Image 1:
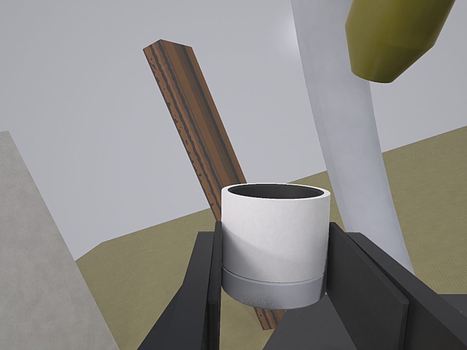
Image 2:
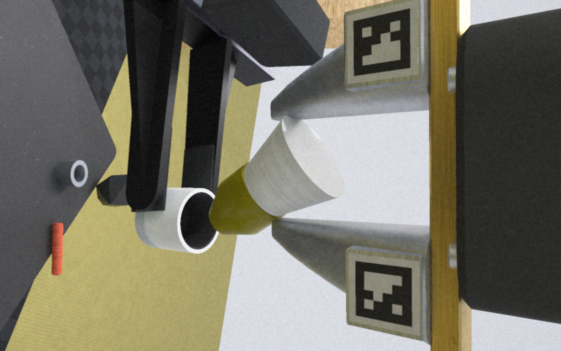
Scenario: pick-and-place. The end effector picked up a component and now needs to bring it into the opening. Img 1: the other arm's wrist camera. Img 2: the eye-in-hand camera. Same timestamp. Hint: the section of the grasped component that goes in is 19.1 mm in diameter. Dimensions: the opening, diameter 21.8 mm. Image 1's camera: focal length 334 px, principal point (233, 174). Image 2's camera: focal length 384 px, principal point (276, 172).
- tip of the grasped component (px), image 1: (372, 74)
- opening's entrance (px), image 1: (275, 190)
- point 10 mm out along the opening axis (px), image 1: (276, 148)
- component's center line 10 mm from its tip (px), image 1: (389, 30)
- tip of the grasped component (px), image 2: (220, 220)
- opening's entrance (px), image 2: (200, 220)
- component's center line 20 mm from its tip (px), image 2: (266, 188)
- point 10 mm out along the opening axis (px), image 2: (220, 222)
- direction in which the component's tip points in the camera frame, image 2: [-0.73, 0.52, 0.43]
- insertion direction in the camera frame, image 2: [-0.86, 0.00, 0.50]
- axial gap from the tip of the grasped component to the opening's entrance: 27.6 mm
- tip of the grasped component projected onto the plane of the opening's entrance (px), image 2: (158, 216)
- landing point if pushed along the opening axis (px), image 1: (365, 190)
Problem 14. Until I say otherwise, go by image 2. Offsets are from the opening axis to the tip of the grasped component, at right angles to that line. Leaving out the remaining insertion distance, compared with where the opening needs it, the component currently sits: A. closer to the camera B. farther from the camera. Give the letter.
A
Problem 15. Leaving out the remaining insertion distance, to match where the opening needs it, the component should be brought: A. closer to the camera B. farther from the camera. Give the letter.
B
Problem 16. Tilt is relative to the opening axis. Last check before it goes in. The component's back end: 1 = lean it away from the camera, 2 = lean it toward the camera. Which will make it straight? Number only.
1
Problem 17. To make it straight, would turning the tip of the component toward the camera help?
Yes
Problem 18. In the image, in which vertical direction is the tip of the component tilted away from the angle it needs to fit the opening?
Down
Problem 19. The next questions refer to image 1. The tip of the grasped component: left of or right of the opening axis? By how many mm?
21.3 mm right
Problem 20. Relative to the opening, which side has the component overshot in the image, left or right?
Right
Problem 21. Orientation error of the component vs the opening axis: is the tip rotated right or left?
left
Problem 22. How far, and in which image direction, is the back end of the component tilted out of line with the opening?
14° to the right
